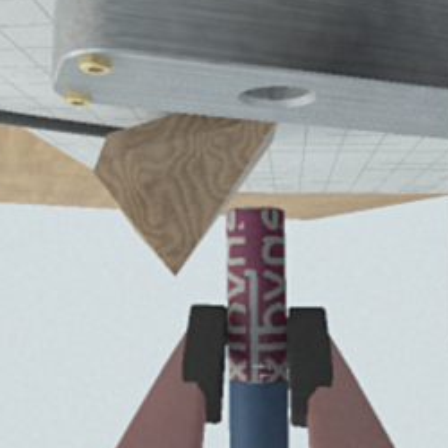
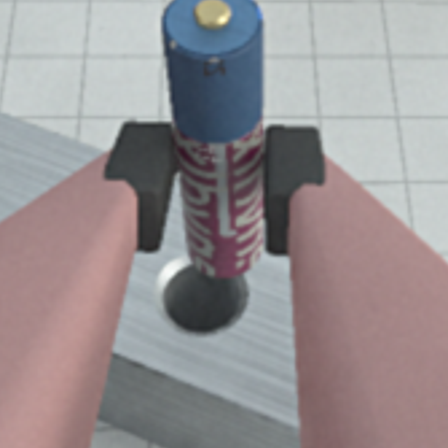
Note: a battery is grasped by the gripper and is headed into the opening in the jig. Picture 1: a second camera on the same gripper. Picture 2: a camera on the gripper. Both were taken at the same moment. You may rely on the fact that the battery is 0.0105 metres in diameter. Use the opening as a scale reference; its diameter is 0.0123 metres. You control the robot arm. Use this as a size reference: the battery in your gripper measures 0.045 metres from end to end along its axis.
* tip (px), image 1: (255, 209)
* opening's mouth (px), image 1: (277, 97)
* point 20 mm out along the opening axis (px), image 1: (275, 204)
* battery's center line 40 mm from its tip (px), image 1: (259, 437)
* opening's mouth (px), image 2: (201, 293)
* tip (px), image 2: (224, 245)
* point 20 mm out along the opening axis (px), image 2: (200, 225)
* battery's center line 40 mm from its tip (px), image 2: (213, 45)
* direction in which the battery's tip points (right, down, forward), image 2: [-0.02, 0.59, 0.81]
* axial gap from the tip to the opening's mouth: 21.5 mm
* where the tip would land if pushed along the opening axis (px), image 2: (224, 317)
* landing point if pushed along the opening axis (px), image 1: (257, 91)
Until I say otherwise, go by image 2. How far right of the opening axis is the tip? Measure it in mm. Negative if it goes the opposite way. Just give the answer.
3.4
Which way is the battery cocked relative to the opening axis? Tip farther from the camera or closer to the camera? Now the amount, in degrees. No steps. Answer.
closer, 1°
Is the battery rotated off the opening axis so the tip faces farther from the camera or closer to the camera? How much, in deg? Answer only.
closer, 1°
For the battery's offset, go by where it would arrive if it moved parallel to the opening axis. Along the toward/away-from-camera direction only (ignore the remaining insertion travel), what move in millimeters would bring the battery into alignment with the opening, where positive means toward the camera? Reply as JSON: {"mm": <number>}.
{"mm": -4.1}
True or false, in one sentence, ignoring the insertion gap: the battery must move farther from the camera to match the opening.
True, it must move farther from the camera.
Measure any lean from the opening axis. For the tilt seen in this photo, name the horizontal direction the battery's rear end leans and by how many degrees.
Left, 2°
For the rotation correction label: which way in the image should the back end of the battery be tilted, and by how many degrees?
Right, 2°
